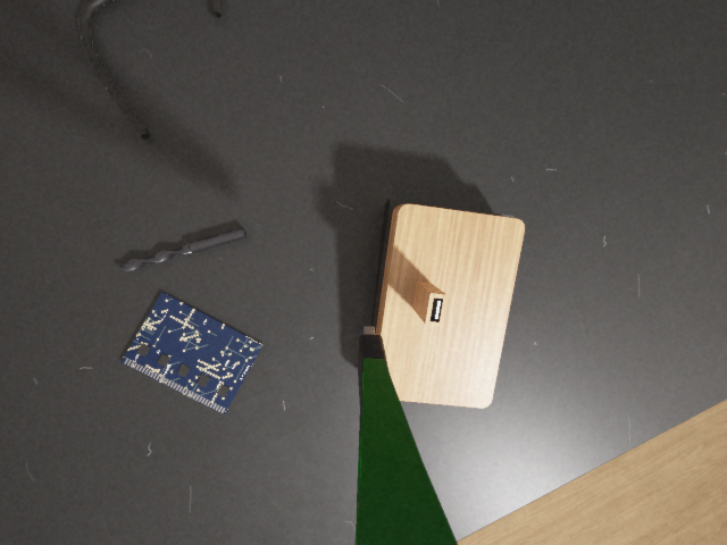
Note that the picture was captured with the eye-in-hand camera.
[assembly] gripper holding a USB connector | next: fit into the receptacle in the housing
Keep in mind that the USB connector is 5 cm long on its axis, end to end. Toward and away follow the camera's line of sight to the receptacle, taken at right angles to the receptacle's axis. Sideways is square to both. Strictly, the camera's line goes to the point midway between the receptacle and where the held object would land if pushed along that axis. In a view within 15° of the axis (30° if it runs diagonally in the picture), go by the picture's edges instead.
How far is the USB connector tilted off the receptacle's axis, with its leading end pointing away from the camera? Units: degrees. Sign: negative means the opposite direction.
-7
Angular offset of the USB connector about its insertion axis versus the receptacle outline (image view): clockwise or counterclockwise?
counterclockwise
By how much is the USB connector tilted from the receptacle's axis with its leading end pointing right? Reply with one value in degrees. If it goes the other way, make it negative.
6
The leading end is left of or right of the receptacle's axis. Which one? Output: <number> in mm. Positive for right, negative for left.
-34.7
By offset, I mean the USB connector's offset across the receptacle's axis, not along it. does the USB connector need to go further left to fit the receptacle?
no
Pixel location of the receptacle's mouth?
(436, 310)
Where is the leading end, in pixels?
(368, 338)
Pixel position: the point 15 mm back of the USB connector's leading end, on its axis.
(370, 355)
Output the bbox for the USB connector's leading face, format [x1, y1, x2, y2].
[362, 326, 374, 350]
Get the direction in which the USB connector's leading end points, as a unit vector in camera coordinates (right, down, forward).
[-0.05, -0.31, 0.95]
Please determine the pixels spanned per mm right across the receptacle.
2.0
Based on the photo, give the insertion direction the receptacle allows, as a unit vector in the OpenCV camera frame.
[-0.07, -0.15, 0.99]
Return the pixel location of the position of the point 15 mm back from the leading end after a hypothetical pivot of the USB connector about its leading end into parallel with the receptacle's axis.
(371, 350)
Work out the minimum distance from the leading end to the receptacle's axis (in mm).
36.9 mm
